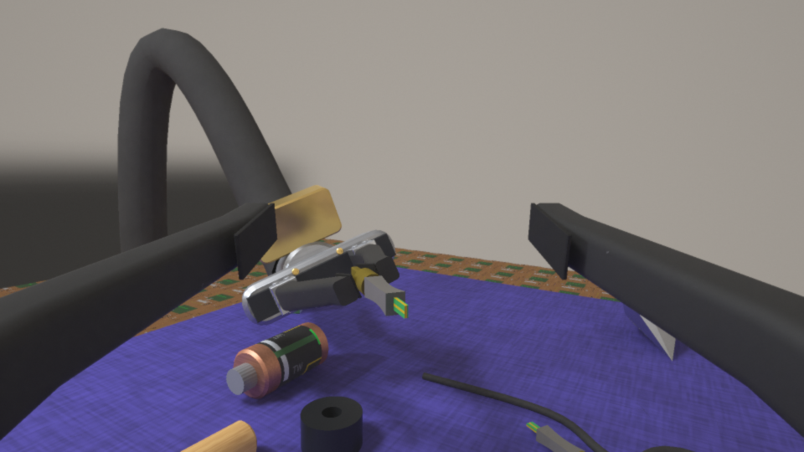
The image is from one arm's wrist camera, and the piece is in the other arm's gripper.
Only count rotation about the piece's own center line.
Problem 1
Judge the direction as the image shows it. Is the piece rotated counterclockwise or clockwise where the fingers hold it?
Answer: clockwise
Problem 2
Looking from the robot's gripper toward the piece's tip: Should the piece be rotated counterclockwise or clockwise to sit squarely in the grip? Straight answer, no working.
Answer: clockwise
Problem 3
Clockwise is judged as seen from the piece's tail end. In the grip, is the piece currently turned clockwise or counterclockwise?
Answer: counterclockwise
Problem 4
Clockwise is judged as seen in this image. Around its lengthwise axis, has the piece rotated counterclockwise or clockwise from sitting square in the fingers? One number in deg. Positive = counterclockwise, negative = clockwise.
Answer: -20.9
